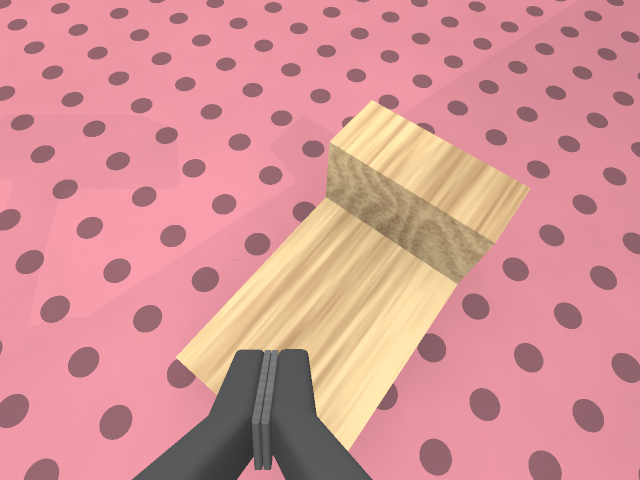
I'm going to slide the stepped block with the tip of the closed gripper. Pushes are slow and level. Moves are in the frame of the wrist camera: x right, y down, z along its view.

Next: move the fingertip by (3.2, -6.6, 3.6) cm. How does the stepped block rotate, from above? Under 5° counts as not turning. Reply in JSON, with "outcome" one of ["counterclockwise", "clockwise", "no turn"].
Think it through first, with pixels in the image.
The push goes from (272, 370) to (373, 153).
In the image, it goes mostly up.
The center of mass is at (365, 266). Projected to the push's height, it's at (372, 246).
The push's line passes left of the center of mass.
Pushing up, left of the center of mass, turns it clockwise.
Answer: {"outcome": "clockwise"}
